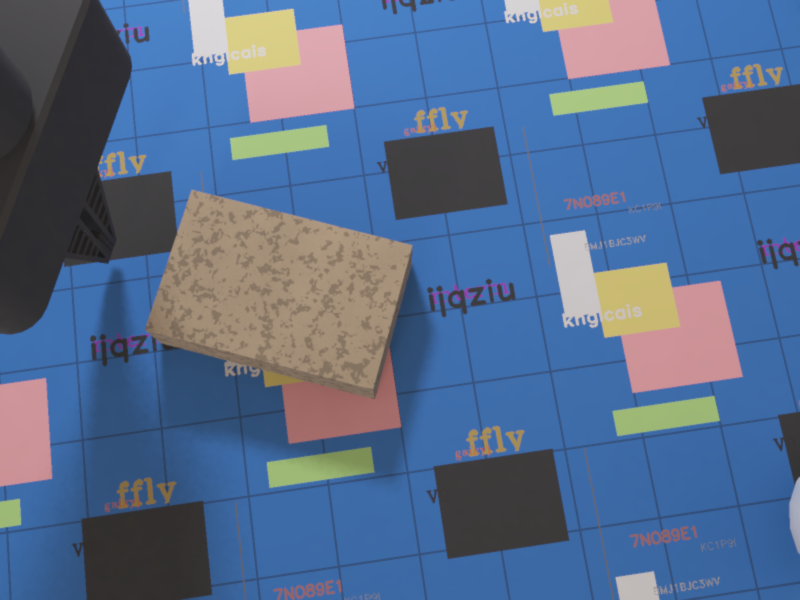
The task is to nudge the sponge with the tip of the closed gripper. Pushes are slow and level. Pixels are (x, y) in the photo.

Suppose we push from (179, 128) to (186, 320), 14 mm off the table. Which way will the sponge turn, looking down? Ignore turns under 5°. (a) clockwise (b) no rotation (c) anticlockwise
c
